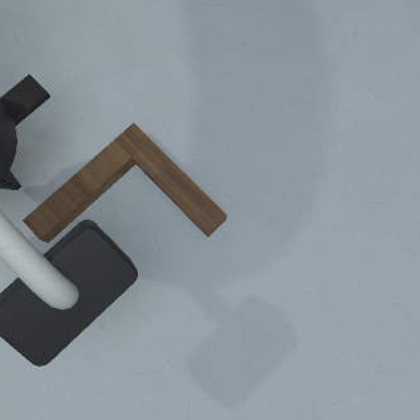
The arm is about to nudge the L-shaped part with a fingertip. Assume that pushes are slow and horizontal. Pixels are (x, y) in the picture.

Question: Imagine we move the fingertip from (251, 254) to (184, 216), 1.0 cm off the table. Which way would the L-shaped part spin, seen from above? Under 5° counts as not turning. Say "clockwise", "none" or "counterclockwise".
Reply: none
